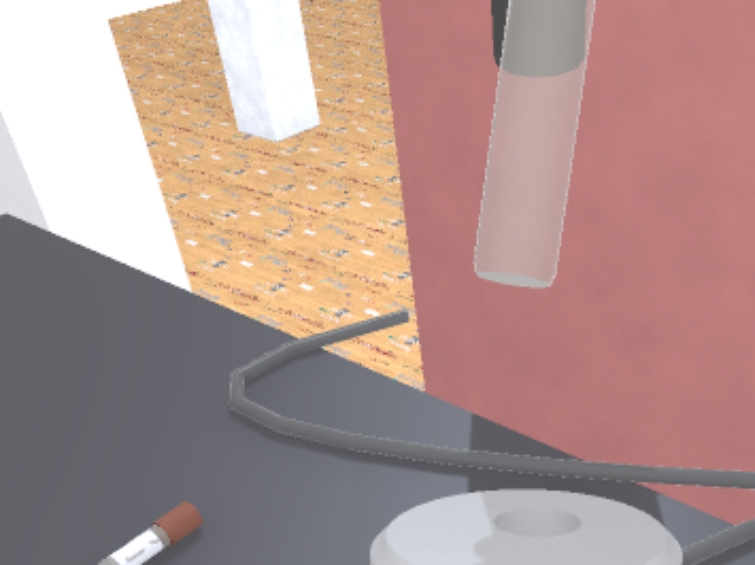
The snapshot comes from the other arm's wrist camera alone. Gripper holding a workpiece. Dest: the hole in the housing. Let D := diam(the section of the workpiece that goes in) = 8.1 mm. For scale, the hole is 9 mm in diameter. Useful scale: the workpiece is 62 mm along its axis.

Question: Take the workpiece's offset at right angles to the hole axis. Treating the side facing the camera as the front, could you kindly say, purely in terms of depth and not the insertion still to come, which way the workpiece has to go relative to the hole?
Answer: Toward the front
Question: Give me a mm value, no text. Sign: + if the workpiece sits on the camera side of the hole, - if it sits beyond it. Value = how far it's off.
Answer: -3.1
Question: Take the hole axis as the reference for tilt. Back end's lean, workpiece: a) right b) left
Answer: a
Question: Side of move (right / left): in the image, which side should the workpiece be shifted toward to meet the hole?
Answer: Right
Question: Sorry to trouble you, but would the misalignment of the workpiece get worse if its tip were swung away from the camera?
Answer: No
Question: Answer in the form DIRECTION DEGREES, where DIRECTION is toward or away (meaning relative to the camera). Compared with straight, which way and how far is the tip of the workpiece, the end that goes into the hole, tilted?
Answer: toward 12
